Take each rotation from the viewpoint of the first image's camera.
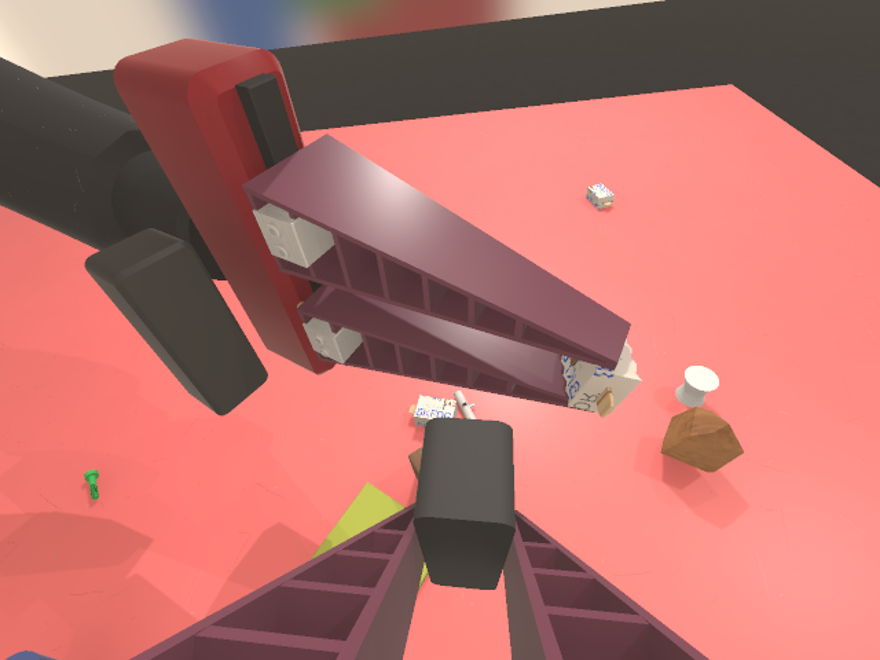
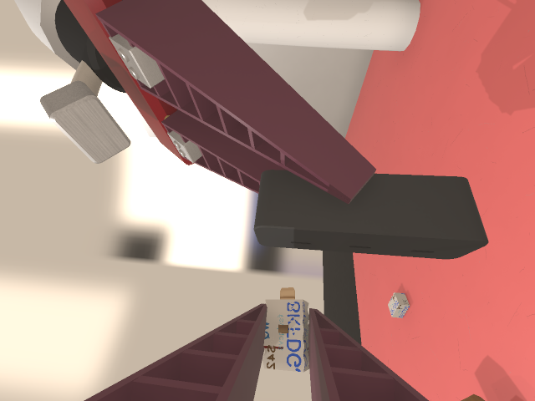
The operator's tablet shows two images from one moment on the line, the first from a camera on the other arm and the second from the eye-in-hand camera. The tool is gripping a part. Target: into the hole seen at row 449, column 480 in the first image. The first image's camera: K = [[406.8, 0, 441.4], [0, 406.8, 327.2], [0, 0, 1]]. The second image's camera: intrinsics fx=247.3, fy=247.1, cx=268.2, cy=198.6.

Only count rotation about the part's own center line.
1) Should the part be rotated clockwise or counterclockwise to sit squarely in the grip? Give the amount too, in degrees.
Counterclockwise, 14 degrees
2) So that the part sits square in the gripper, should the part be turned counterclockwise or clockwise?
Counterclockwise
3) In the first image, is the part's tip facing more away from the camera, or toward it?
Toward
